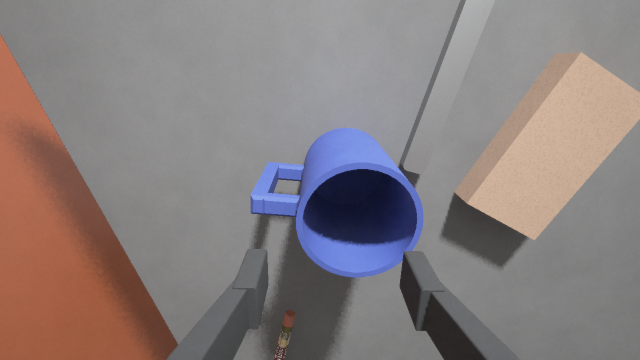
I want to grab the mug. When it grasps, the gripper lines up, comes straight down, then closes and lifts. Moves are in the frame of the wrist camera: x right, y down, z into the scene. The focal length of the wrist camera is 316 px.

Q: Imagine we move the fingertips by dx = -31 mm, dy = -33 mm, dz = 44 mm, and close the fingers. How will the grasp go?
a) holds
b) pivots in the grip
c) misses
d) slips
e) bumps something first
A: a
